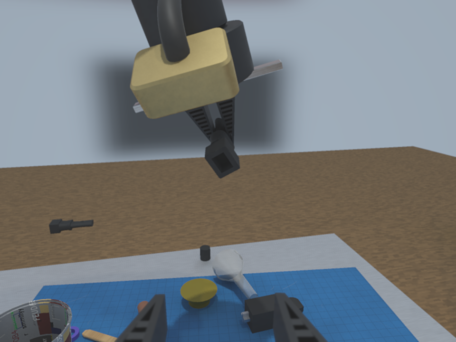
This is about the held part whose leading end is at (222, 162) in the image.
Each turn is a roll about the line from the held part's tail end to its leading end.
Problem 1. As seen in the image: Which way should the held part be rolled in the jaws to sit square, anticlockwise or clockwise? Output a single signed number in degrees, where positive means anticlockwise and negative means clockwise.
-15
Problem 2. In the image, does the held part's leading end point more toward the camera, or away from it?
Toward
